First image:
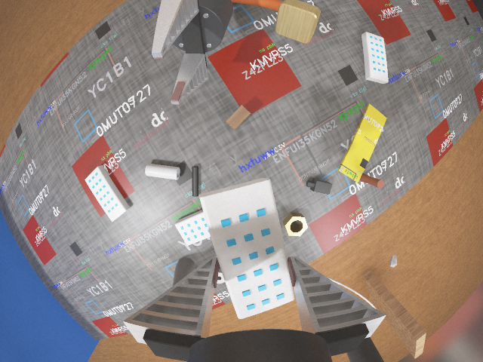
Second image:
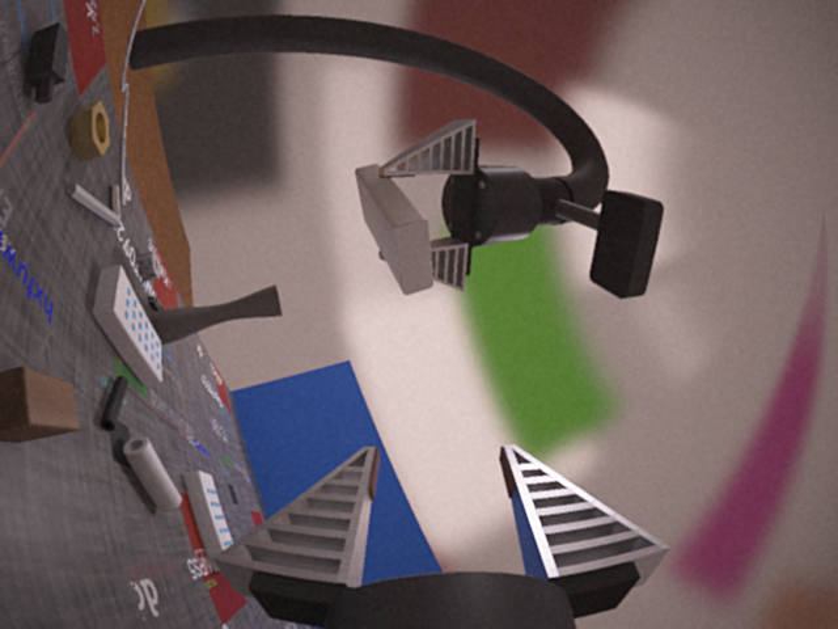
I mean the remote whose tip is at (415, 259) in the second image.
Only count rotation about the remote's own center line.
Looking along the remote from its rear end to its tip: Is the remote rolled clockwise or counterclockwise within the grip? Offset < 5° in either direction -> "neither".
Clockwise
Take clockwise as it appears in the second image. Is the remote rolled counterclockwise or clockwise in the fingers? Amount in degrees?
Counterclockwise, 12.6°
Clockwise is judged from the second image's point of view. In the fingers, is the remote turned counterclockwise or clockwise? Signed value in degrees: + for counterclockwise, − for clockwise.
+12.6
